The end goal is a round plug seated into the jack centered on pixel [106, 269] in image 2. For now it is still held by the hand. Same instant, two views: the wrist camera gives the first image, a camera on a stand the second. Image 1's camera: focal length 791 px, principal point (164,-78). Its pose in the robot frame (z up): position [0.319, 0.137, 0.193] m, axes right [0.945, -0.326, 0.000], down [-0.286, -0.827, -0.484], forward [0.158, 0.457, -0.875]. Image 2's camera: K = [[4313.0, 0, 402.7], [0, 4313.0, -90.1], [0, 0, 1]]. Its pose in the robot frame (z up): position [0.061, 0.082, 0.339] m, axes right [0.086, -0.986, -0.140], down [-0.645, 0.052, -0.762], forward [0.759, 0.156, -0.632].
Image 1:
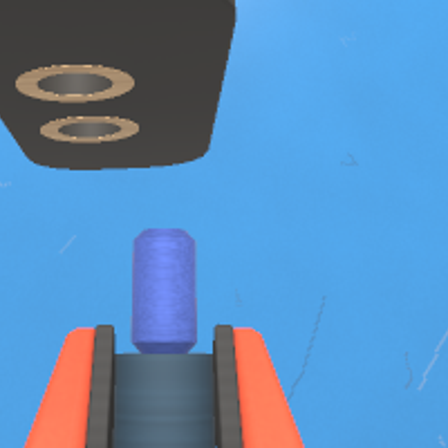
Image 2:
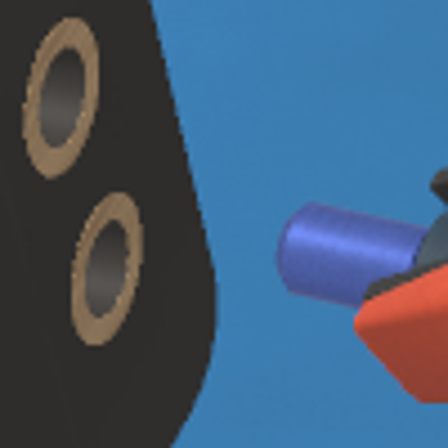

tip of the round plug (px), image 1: (164,230)
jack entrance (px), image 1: (89,129)
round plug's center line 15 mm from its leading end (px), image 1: (164,362)
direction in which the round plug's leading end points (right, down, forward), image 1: [0.00, -0.88, 0.47]
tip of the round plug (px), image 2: (290,245)
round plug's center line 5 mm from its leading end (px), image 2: (343,257)
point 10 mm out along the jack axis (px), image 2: (212,288)
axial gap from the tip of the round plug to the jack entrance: 12.7 mm
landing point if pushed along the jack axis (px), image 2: (158,221)
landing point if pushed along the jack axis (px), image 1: (160,133)
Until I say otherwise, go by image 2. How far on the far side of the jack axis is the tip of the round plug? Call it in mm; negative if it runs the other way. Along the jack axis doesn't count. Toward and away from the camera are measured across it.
+8.8
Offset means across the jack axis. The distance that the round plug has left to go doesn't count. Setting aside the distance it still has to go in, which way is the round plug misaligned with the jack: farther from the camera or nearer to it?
Farther
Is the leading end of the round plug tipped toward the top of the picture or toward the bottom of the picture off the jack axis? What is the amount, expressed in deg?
up, 2 degrees
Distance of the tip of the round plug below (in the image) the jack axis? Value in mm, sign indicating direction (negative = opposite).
-4.8
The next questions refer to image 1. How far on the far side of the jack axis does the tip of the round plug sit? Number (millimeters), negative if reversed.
+3.0
